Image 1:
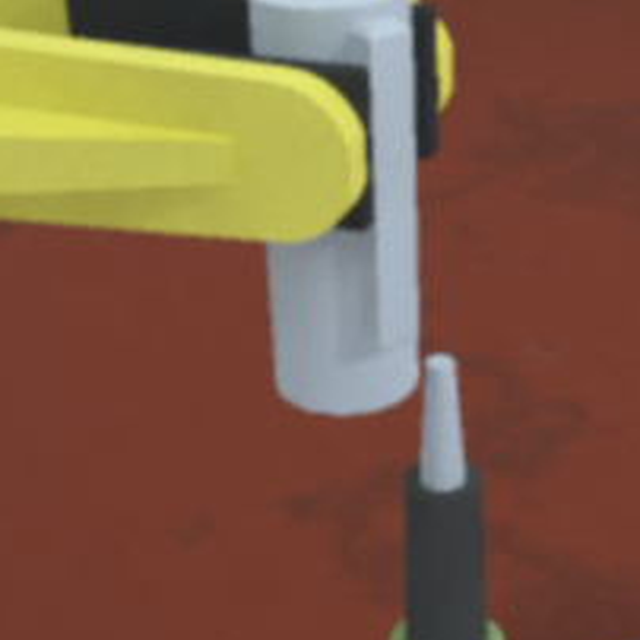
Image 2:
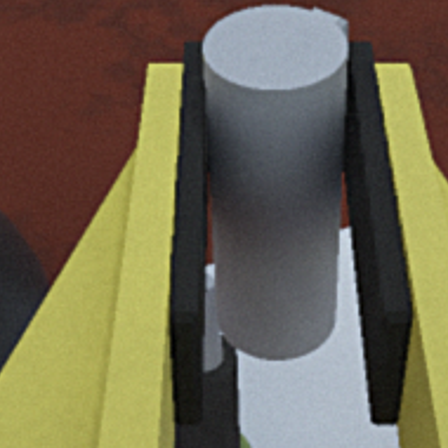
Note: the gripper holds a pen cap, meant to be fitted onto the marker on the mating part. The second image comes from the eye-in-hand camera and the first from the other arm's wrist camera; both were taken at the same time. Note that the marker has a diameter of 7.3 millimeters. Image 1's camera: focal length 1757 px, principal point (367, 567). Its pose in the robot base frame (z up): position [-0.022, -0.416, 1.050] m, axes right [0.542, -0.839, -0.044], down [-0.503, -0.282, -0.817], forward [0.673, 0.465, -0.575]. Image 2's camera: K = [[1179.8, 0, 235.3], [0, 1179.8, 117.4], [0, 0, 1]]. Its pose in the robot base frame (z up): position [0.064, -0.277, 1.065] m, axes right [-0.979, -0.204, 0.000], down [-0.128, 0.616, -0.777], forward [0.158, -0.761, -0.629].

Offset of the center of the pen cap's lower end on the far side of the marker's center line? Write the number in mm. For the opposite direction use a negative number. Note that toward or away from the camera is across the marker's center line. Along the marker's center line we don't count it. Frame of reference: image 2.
-5.1
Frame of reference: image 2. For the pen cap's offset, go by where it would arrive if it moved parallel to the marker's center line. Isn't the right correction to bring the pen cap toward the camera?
No
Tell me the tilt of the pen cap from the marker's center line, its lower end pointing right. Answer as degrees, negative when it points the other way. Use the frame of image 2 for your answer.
1
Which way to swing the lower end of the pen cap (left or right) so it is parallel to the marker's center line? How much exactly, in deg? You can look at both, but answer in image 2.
left, 1°
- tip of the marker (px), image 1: (440, 361)
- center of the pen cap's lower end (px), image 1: (347, 382)
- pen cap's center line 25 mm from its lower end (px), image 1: (332, 58)
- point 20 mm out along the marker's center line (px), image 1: (434, 117)
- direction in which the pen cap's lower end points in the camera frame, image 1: [0.04, 0.83, 0.56]
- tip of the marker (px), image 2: (203, 281)
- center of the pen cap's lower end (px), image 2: (276, 316)
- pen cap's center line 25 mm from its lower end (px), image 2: (275, 98)
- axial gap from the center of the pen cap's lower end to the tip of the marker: 1.0 mm
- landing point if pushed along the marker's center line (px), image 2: (276, 323)
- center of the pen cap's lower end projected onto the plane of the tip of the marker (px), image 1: (347, 393)
